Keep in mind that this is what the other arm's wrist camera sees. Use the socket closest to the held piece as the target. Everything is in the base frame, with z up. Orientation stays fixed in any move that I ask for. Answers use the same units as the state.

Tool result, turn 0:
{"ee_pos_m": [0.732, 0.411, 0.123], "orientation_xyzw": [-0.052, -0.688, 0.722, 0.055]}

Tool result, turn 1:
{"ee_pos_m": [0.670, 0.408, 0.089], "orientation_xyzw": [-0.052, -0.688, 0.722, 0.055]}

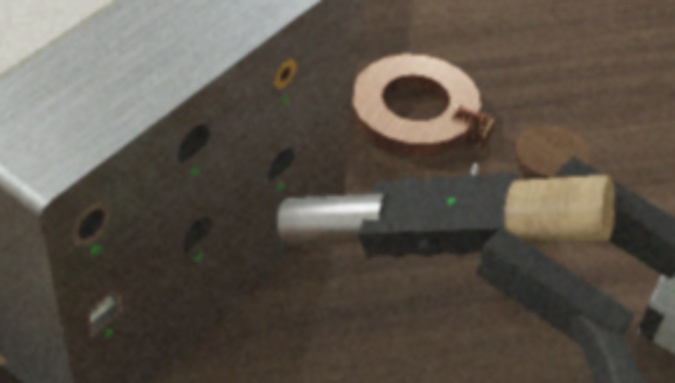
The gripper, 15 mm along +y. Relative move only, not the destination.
[0.000, 0.015, 0.000]
